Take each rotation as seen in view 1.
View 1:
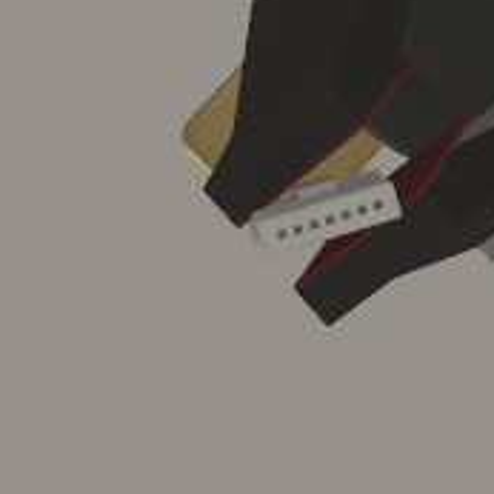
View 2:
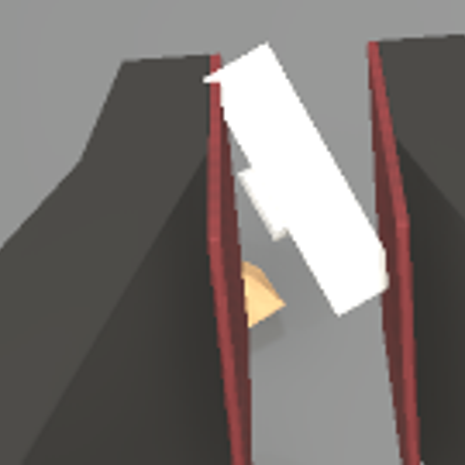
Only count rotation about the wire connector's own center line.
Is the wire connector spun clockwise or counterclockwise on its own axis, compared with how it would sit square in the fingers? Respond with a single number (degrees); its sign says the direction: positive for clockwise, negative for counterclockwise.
25
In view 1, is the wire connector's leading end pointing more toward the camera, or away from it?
Toward
